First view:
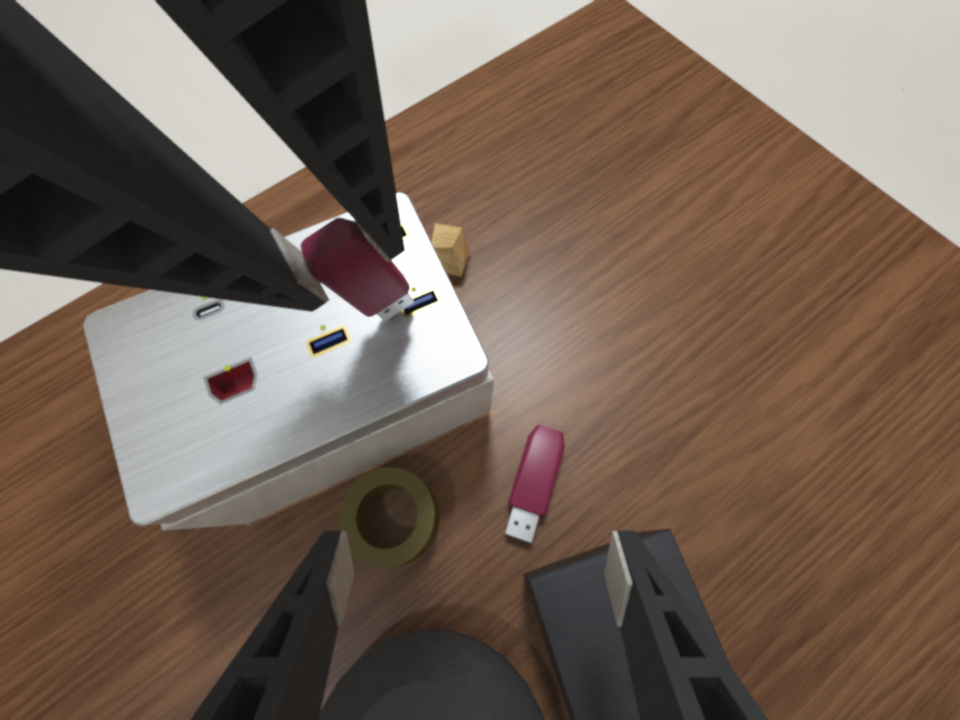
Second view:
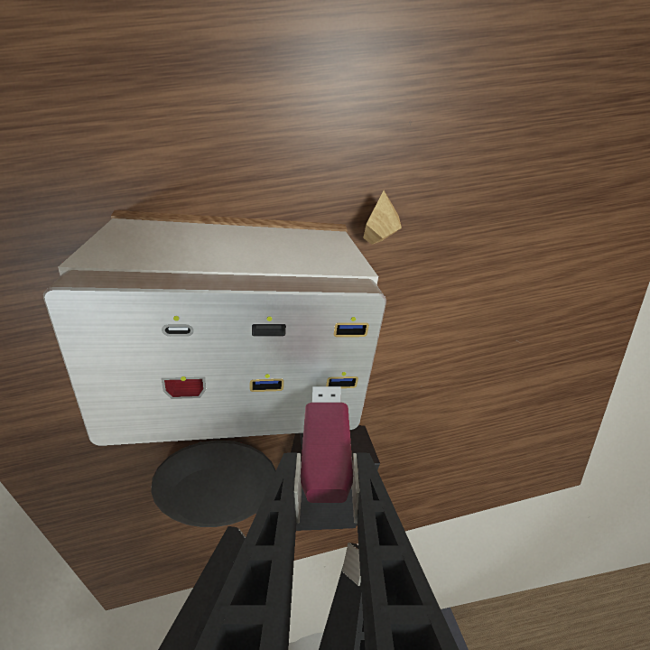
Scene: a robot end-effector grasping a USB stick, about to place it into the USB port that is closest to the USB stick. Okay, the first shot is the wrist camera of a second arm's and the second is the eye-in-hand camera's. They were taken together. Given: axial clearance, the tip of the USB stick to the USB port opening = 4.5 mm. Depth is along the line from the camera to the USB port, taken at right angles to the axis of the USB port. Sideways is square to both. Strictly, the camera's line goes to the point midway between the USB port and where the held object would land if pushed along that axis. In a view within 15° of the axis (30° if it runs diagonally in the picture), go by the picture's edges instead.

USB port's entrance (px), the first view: x=419, y=302
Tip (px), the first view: x=396, y=306
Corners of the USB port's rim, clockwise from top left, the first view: x=400, y=303, x=433, y=289, x=439, y=301, x=405, y=315
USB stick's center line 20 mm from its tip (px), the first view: x=373, y=285
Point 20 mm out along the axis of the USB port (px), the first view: x=412, y=276
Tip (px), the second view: x=326, y=390
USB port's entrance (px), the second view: x=342, y=382
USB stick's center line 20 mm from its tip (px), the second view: x=326, y=424
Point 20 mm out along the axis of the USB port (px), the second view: x=352, y=415
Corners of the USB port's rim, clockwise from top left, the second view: x=329, y=378, x=356, y=378, x=354, y=386, x=328, y=387
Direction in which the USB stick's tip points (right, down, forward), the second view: [0.00, -0.50, 0.86]
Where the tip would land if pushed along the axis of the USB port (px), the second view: x=324, y=383
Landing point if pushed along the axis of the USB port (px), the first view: x=398, y=311
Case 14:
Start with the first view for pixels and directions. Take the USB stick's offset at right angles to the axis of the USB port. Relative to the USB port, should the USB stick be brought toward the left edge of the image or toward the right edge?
It should be brought toward the right edge.
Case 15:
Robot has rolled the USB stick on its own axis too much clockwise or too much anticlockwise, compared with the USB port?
anticlockwise
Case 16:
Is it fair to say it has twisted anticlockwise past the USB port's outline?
Yes
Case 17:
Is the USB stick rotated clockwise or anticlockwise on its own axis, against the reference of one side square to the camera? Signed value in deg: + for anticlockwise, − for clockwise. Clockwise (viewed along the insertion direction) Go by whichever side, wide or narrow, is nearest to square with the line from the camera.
-14
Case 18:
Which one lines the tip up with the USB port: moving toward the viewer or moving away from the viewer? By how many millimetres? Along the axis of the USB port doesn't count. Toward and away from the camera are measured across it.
0.8 mm away
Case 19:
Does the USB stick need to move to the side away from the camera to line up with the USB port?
Yes
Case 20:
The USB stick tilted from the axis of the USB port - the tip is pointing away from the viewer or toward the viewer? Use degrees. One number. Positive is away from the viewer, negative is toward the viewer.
0
